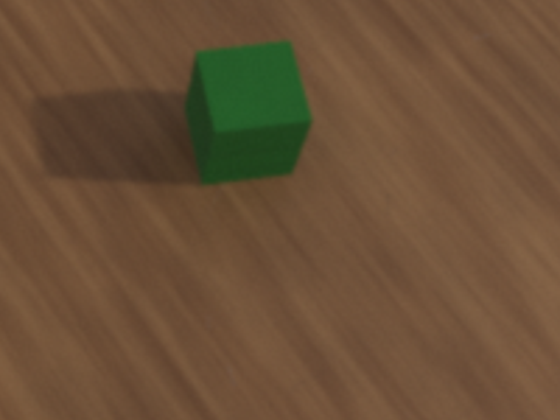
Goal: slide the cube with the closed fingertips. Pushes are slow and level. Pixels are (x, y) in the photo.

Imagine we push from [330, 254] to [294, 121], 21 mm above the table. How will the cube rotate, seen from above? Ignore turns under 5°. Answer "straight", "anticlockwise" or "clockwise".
anticlockwise

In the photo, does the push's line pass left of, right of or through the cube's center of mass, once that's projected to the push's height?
Right of it

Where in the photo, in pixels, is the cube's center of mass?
[245, 114]

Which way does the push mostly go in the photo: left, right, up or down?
up
